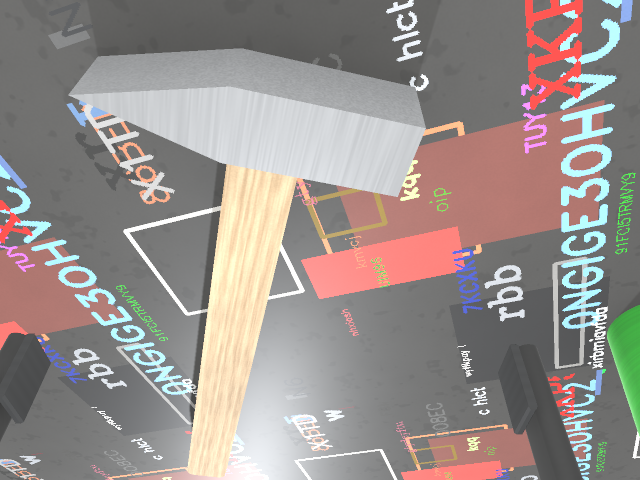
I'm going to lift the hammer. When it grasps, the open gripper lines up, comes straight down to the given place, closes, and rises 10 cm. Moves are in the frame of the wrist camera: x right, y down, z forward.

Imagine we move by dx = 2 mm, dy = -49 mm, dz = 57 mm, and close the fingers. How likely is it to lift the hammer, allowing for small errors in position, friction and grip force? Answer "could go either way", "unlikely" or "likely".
could go either way

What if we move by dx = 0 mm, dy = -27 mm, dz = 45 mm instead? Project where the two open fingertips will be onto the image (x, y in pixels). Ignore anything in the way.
(118, 234) and (454, 241)

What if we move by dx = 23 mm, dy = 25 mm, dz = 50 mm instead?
(193, 393) and (519, 400)

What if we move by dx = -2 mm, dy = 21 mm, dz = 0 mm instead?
(37, 436) and (496, 446)
